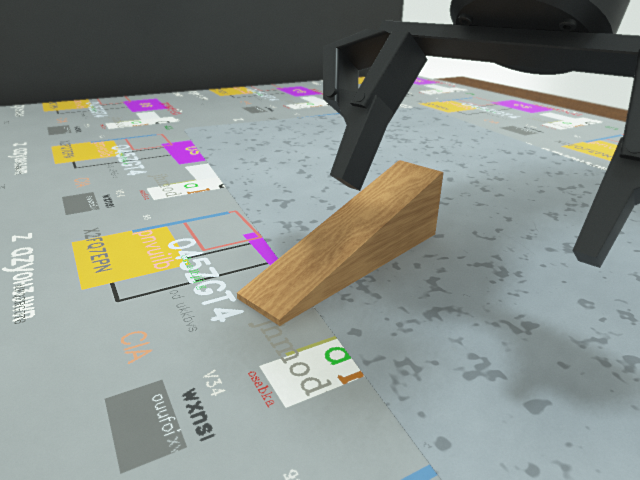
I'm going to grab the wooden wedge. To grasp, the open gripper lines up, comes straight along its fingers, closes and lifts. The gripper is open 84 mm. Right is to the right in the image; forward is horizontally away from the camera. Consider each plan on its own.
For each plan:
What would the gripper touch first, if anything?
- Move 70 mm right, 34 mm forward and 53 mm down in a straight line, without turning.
The wooden wedge
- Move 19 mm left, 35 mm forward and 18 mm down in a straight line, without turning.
Nothing
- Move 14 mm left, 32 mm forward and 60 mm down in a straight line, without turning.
The wooden wedge
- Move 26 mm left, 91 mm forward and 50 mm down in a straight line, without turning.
The table
